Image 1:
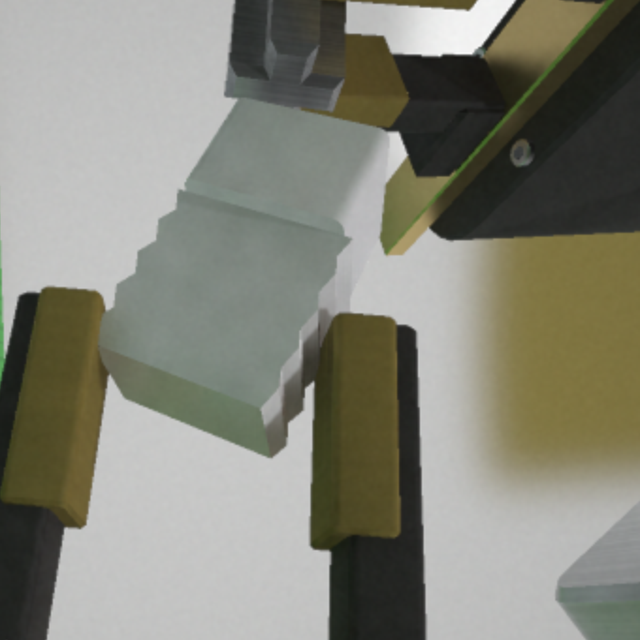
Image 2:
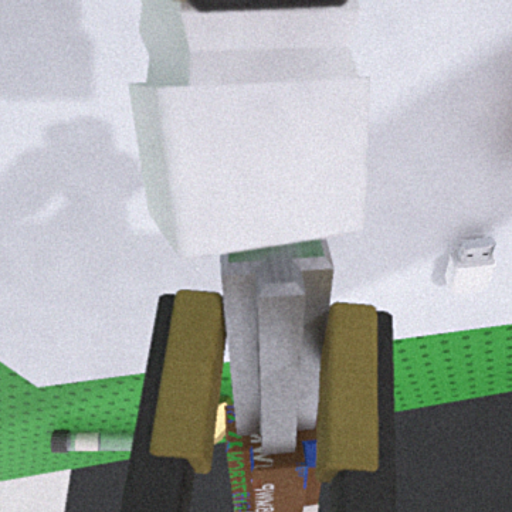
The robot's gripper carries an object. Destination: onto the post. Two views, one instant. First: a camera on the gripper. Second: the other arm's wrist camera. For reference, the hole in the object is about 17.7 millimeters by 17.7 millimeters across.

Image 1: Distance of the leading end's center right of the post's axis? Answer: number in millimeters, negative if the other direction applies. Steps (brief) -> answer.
Leading end at [312, 171], post at [282, 94]
Gap along the axis ≈ 9.5 mm
Pushed straight on, it lands at [314, 118]
Its miss has a component of 32.8 px right
Scale that way ≈ 6.91 px/mm
Offset = 32.8 / 6.91 = 4.7 mm
=> 4.7
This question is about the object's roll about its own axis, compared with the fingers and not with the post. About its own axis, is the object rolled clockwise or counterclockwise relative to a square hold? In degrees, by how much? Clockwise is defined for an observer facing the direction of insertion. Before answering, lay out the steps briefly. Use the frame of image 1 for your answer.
Across its leading end, its midline runs from [244, 153] to [385, 189]
Square in the fingers, that would run from [244, 142] to [382, 200]
So it's rolled about 12° counterclockwise
=> Counterclockwise, 12°
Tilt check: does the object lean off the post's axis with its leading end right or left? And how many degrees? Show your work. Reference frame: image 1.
Leading end at [312, 171]
30 mm back along its center line: [220, 337]
If it were straight, that would be at [305, 362]
The difference has a component of 86.6 px left
At about 7.86 px/mm, that's 86.6 / 7.86 = 11.0 mm
Its back end leans asin(11.0 / 30) = 22° that way, so its leading end points right
=> Right, 22°
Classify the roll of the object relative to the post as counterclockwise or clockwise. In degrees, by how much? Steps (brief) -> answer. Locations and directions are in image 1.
Across its leading end, its midline runs from [244, 153] to [385, 189]
Matched to the post, that would run from [244, 139] to [381, 203]
So it's rolled about 16° counterclockwise
=> Counterclockwise, 16°
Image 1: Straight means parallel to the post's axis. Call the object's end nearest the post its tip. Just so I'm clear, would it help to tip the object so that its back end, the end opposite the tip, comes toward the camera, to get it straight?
No
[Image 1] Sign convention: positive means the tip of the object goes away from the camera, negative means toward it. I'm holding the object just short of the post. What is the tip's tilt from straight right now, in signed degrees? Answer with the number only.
4
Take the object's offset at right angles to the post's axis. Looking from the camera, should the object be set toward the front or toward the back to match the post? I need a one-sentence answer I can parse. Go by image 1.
It should be set toward the front.
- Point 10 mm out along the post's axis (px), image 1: [279, 150]
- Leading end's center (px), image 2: [248, 221]
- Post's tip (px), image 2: [275, 250]
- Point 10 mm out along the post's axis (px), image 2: [276, 190]
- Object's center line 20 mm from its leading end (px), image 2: [236, 34]
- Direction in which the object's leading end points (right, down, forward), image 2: [0.03, 0.88, 0.47]
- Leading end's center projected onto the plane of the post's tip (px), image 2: [251, 278]
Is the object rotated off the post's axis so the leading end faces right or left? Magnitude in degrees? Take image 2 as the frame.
Right, 2°
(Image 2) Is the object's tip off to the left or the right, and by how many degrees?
The right, 2°
